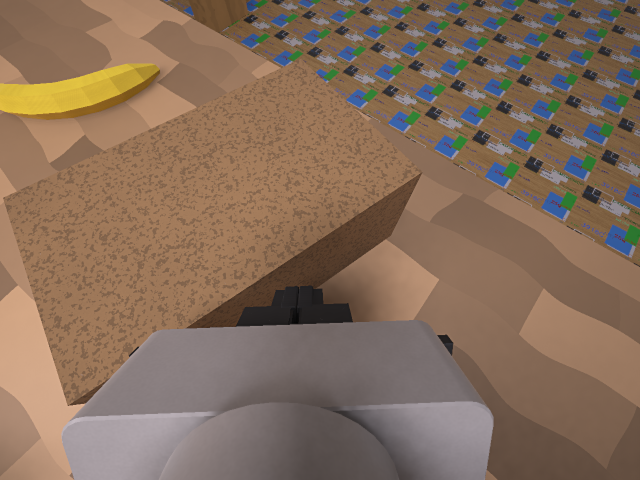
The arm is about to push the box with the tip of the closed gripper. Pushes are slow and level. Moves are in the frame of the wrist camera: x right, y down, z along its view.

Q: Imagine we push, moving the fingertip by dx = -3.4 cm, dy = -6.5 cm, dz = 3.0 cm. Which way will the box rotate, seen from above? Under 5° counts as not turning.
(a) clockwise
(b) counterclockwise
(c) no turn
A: b

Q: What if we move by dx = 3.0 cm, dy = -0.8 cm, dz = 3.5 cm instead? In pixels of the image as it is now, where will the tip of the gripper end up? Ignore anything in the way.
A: (350, 283)

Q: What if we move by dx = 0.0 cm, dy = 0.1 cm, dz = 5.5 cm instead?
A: (305, 292)

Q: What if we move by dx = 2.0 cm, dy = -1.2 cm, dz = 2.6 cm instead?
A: (336, 279)

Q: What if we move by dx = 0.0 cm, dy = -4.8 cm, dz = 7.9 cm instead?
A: (307, 224)

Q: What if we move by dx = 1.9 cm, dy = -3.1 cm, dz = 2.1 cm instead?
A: (334, 248)

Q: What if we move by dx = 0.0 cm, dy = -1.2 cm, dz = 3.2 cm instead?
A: (303, 277)

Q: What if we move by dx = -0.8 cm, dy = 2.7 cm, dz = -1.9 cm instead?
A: (278, 378)

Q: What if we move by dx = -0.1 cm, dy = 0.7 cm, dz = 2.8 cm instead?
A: (302, 309)
